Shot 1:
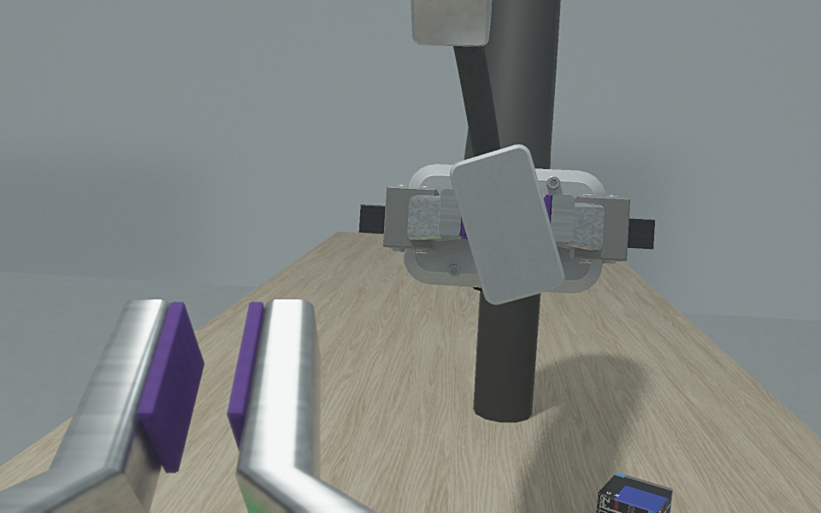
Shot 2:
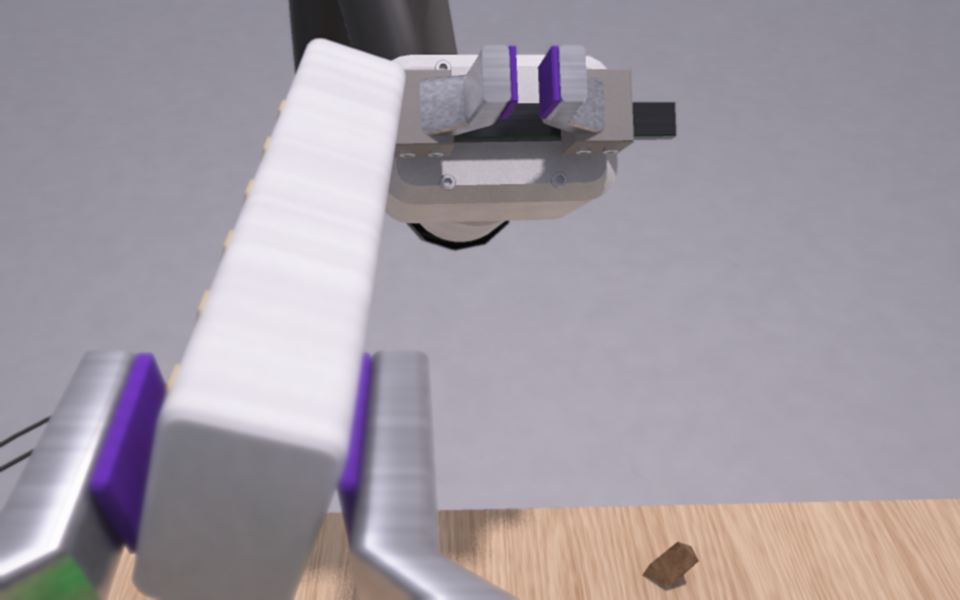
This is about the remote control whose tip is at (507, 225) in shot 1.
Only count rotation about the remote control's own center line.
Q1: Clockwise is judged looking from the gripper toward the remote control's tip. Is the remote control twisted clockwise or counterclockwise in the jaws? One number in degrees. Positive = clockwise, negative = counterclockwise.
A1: 19

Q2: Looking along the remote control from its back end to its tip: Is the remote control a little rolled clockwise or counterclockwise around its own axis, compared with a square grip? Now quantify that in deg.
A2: clockwise, 19 degrees

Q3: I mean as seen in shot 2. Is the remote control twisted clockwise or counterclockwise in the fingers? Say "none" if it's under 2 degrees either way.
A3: clockwise
